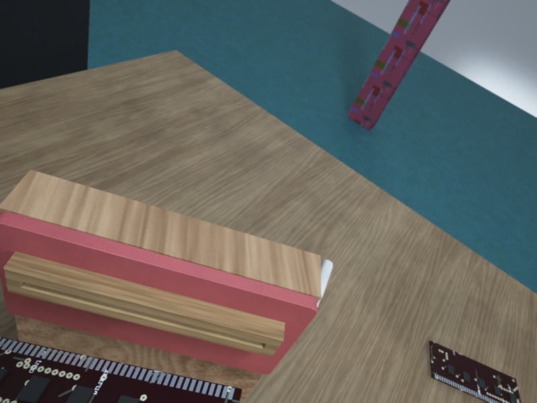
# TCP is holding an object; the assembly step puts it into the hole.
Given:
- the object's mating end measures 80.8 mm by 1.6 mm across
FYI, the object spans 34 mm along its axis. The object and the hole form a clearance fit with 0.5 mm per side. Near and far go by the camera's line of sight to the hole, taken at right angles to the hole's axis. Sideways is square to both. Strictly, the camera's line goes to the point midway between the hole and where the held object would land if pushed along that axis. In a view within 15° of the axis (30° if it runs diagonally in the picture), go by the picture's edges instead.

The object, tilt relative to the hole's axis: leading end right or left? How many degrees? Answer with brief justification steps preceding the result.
Leading end at (117, 362)
10 mm back along its center line: (100, 393)
If it were straight, that would be at (104, 395)
The difference has a component of 4.8 px left
At about 3.5 px/mm, that's 4.8 / 3.5 = 1.4 mm
Its rear end leans asin(1.4 / 10) = 8° that way, so its leading end points right
Answer: right, 8 degrees
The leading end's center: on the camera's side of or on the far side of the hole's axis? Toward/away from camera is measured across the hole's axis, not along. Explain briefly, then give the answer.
Leading end at (117, 362), hole at (148, 316)
Gap along the axis ≈ 15.1 mm
Pushed straight in, it lands at (132, 320)
Its miss has a component of 7.8 px away from the camera
Scale that way ≈ 1.54 px/mm
Offset = 7.8 / 1.54 = 5.1 mm
Answer: far side
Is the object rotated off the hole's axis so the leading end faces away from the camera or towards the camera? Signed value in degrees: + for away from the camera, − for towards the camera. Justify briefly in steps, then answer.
Leading end at (117, 362)
10 mm back along its center line: (100, 393)
If it were straight, that would be at (104, 395)
The difference has a component of 0.6 px towards the camera
At about 1.33 px/mm, that's 0.6 / 1.33 = 0.5 mm
Its rear end leans asin(0.5 / 10) = 3° that way, so its leading end points away from the camera
Answer: 3
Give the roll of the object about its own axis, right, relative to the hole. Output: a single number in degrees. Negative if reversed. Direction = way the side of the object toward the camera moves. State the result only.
-17
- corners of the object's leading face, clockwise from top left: (5, 337), (236, 387), (236, 390), (7, 340)
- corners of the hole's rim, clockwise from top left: (25, 283), (261, 343), (259, 346), (25, 287)
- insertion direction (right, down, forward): [0.08, -0.66, 0.75]
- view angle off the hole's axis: 60 degrees
